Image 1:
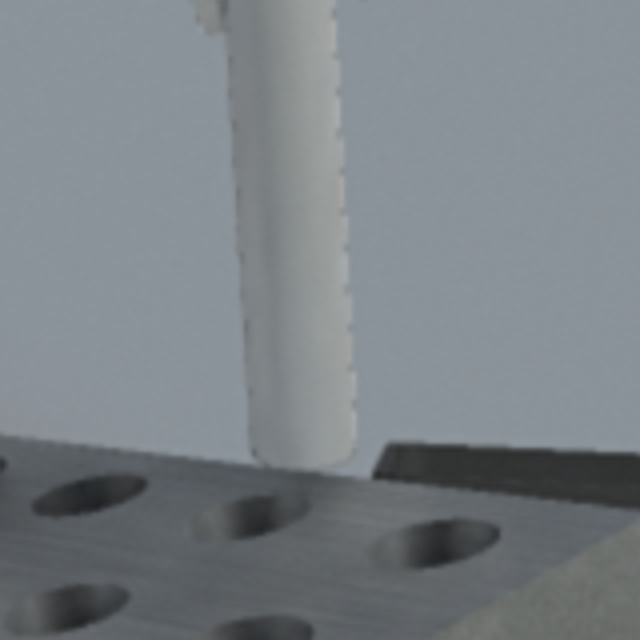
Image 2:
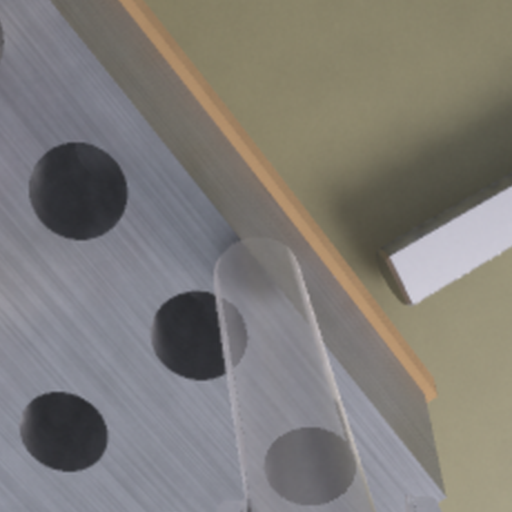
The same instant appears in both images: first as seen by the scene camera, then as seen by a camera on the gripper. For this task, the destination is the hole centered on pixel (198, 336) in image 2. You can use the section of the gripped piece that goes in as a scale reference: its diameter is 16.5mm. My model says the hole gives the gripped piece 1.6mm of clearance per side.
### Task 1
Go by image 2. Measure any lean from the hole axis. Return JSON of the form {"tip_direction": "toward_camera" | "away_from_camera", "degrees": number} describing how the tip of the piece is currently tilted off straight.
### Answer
{"tip_direction": "toward_camera", "degrees": 4}
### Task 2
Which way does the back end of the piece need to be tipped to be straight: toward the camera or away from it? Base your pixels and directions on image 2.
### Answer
The back end needs to be tipped toward the camera.
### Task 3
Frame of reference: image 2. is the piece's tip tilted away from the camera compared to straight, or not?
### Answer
no
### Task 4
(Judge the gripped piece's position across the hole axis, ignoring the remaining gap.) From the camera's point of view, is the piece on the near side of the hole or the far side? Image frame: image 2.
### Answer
The near side.
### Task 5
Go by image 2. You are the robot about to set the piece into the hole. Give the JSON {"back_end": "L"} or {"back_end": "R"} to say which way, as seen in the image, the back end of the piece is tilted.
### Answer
{"back_end": "R"}
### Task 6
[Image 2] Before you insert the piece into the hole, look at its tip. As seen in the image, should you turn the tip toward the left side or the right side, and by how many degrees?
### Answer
The right side, 10 degrees
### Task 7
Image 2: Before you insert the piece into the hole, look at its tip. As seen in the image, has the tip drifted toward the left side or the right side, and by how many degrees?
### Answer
The left side, 10 degrees
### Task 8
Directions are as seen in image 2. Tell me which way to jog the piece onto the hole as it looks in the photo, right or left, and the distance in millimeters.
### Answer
Left, 8.4 millimeters
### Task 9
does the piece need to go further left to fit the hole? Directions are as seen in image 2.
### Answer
yes
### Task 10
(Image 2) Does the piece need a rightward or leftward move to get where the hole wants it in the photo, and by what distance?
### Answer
Leftward, 8.4 mm
